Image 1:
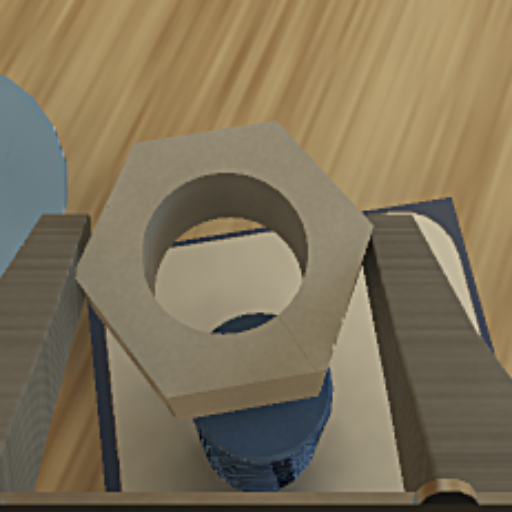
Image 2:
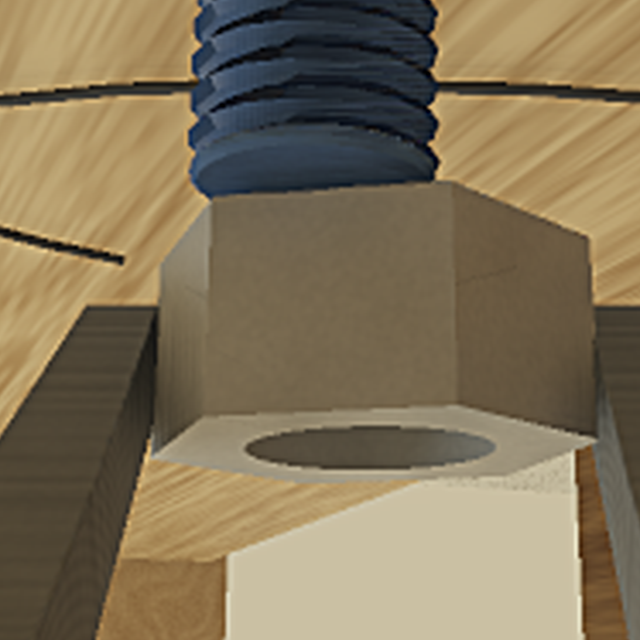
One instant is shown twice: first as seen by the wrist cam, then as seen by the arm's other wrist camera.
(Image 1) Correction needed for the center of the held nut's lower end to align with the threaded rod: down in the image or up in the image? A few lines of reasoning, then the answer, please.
Leading end at (229, 288), threaded rod at (259, 384)
Gap along the axis ≈ 1.2 mm
Pushed straight on, it lands at (229, 290)
Its miss has a component of 93.3 px up in the image
Scale that way ≈ 7.46 px/mm
Offset = 93.3 / 7.46 = 12.5 mm
Final answer: Down
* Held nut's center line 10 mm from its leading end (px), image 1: (226, 267)
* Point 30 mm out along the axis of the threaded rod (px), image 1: (260, 330)
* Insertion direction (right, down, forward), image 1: [0.01, 0.46, 0.89]
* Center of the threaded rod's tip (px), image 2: (313, 185)
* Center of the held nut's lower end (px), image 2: (370, 248)
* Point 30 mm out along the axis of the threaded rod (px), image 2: (305, 587)
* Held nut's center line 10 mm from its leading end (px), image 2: (370, 364)
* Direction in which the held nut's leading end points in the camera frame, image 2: [-0.01, -0.92, 0.39]
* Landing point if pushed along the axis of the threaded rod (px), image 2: (370, 234)

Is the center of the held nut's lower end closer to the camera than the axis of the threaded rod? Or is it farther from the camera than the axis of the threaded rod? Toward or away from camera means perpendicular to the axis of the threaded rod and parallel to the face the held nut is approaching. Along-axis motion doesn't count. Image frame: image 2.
Farther

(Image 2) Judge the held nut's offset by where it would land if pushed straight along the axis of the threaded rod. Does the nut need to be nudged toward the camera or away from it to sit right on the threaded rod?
Toward it
